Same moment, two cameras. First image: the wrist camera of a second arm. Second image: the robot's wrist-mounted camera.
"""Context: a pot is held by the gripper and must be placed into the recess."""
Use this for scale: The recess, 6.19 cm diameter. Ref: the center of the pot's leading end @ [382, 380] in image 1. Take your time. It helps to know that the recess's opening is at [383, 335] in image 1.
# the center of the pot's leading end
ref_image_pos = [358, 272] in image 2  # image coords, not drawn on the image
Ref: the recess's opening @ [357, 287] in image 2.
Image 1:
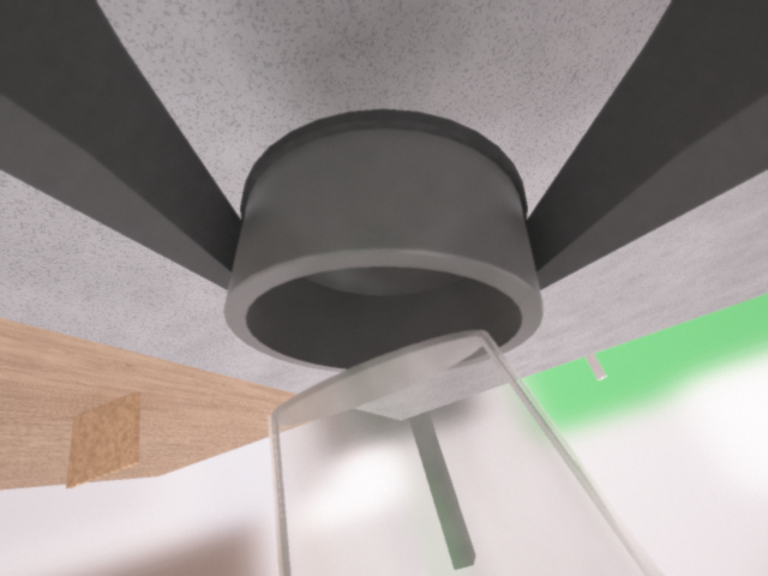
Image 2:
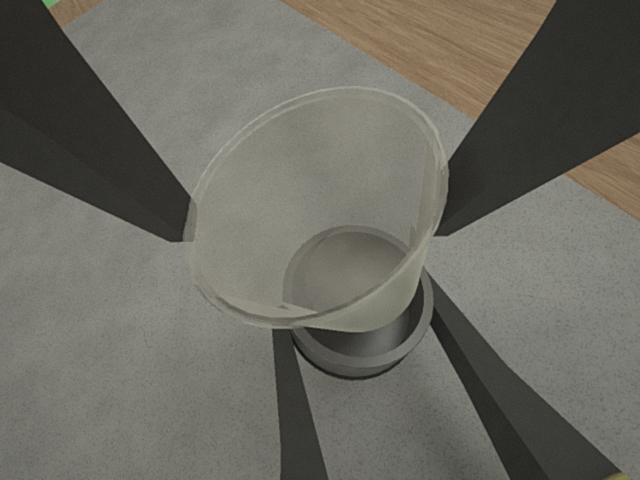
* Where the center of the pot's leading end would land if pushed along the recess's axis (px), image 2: [355, 281]
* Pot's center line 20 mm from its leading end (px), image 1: [416, 470]
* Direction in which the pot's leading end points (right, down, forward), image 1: [-0.36, -0.86, 0.36]
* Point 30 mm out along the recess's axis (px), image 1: [383, 478]
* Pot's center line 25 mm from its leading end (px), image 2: [341, 248]
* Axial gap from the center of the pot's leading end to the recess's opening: 9.7 mm
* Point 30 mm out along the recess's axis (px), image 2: [366, 259]
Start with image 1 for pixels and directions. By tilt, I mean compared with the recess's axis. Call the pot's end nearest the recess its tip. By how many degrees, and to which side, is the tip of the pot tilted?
21° to the left
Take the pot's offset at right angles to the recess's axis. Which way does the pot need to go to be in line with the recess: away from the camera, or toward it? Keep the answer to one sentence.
It needs to go toward the camera.
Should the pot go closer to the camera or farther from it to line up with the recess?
Closer
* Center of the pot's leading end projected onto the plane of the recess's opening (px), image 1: [382, 340]
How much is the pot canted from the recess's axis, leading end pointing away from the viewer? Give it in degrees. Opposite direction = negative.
-5
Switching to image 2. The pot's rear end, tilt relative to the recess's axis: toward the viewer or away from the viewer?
Toward
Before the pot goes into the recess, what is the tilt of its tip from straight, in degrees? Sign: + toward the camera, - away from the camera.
-9°
